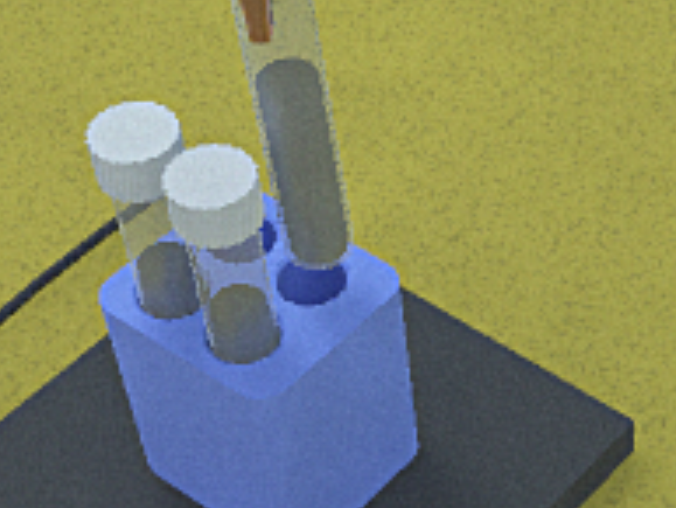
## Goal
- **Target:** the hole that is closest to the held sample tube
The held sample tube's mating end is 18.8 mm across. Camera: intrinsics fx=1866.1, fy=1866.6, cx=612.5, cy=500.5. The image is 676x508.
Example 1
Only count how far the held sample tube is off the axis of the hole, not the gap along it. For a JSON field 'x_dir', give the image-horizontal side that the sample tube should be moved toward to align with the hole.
left
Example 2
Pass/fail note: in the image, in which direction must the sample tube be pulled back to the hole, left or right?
Left
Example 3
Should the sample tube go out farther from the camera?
Yes
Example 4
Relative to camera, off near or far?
Near
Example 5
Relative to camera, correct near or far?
Far
